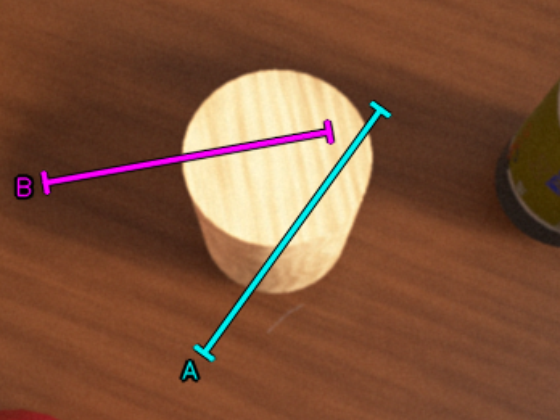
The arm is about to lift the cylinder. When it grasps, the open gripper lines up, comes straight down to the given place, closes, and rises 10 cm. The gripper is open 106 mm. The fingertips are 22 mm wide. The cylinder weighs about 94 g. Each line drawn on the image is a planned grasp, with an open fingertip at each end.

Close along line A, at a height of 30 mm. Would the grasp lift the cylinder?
Yes.
